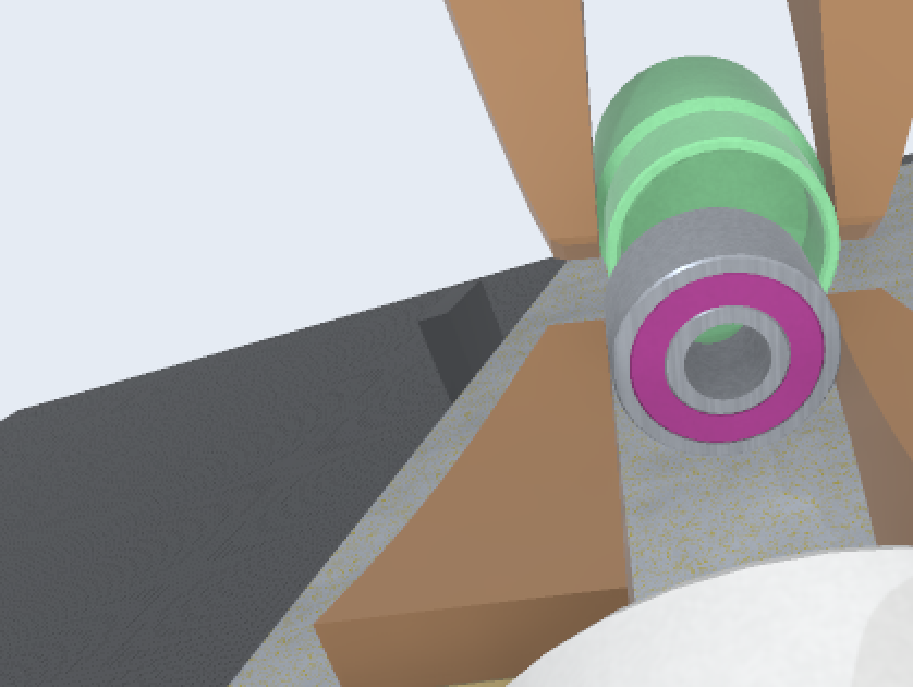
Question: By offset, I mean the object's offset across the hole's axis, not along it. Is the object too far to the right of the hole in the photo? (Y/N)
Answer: N

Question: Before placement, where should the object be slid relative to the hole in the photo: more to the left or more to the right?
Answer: It should be slid more to the right.

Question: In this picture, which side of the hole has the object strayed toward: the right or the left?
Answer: It has strayed toward the left.

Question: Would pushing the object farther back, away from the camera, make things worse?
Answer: Yes

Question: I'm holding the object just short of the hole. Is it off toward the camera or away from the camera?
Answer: It's off away from the camera.

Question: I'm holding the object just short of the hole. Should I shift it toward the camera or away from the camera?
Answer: I should shift it toward the camera.

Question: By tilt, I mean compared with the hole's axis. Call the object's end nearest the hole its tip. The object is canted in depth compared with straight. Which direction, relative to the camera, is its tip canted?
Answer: Toward the camera

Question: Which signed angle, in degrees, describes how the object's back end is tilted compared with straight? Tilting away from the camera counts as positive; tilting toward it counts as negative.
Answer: +4.9°
